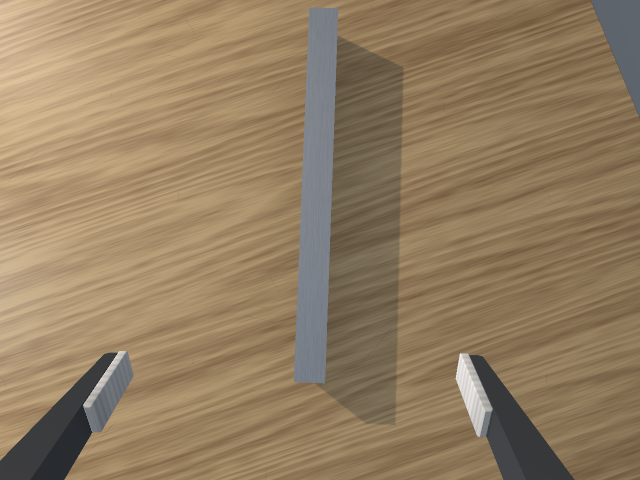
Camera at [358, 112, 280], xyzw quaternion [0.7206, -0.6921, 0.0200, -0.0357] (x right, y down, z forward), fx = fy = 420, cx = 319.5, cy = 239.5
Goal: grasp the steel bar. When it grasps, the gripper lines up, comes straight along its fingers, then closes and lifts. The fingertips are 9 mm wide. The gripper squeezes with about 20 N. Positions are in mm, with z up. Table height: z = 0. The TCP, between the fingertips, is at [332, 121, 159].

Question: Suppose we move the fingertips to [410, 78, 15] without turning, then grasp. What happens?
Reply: A finger hits the steel bar on the way in.

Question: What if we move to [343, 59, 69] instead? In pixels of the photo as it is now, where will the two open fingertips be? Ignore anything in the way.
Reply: [341, 308] and [528, 309]

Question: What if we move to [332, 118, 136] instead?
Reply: [170, 349] and [443, 350]

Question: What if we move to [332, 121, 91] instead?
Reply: [203, 330] and [409, 331]
